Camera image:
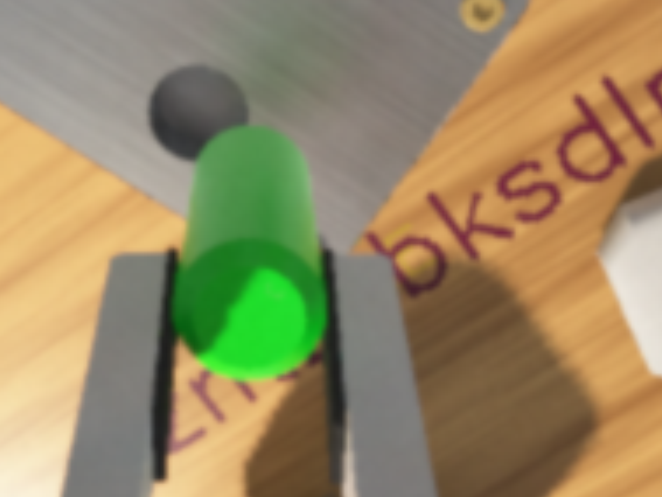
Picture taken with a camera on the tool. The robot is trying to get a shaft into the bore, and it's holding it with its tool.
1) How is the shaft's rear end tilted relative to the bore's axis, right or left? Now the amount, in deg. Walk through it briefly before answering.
Leading end at (251, 176)
30 mm back along its center line: (250, 264)
If it were straight, that would be at (234, 263)
The difference has a component of 15.5 px right
At about 9.78 px/mm, that's 15.5 / 9.78 = 1.6 mm
Its rear end leans asin(1.6 / 30) = 3° that way, so its leading end points left
Answer: right, 3°
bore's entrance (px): (198, 114)
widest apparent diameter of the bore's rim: 101 px
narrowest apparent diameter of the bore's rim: 97 px
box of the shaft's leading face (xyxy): [210, 136, 292, 215]
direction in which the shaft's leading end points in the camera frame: [0.02, -0.27, 0.96]
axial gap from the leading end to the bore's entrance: 24.0 mm
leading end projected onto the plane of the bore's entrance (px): (261, 126)
